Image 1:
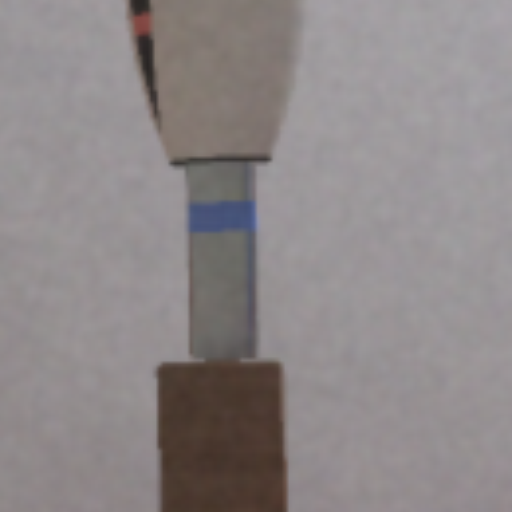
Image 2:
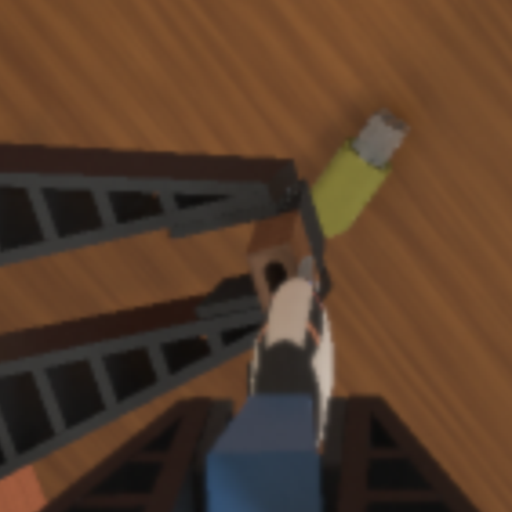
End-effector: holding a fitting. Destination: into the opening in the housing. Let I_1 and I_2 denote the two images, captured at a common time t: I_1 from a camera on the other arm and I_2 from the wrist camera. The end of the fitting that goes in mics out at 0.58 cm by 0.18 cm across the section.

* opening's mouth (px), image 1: (221, 361)
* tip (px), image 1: (224, 359)
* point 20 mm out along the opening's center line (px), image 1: (215, 102)
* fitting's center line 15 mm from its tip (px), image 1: (220, 171)
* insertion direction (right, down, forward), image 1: [0.02, 1.00, 0.06]
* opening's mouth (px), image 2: (279, 287)
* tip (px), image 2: (309, 279)
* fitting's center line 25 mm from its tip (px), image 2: (297, 347)
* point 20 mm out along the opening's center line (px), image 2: (266, 340)
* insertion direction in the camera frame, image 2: [0.00, -0.28, 0.96]
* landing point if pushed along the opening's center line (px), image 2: (309, 278)
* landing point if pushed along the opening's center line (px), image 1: (224, 361)
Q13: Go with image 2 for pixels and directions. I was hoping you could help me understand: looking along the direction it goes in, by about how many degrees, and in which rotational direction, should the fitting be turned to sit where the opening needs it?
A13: 15° counterclockwise
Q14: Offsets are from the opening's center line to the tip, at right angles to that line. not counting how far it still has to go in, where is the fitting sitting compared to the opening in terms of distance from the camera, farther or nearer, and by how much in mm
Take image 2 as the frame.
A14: nearer, 1.8 mm
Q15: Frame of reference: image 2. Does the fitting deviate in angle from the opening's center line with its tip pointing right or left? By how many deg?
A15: 0 degrees
